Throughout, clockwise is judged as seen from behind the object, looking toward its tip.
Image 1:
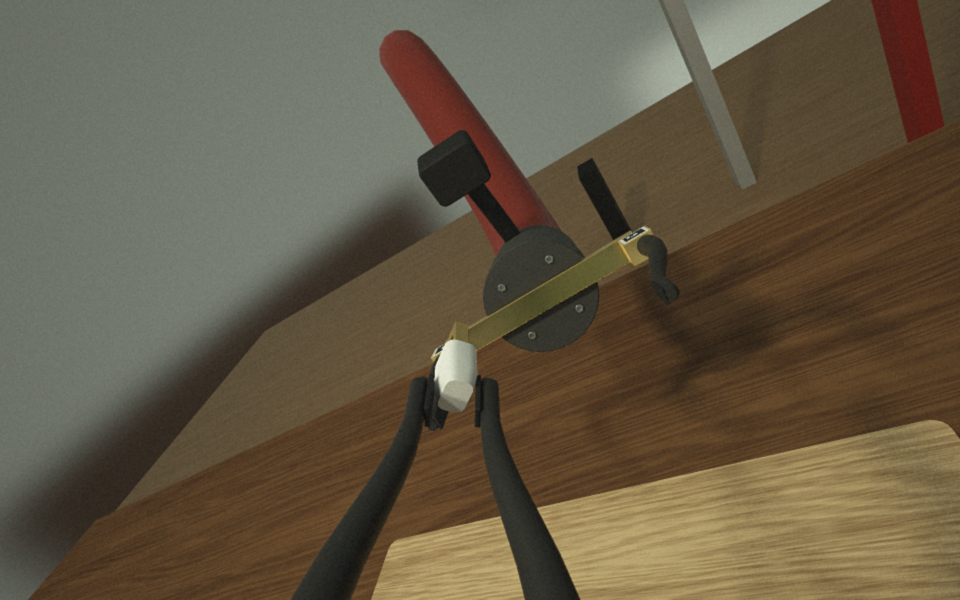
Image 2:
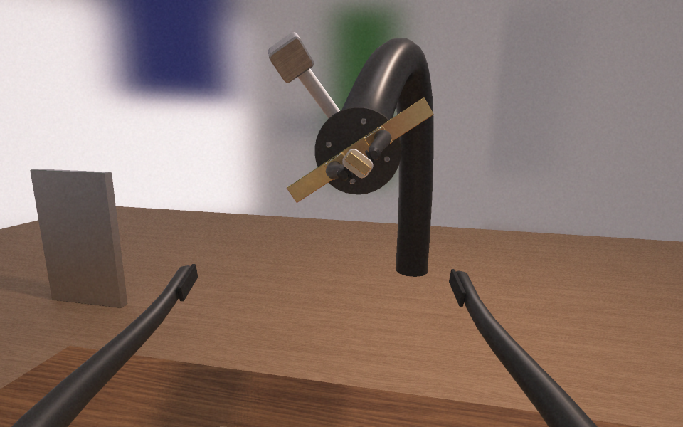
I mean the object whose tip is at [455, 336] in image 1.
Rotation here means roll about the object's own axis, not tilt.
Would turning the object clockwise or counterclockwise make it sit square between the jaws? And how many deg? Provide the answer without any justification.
Counterclockwise, 20 degrees
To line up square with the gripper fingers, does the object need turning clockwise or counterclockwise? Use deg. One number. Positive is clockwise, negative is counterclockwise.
-20
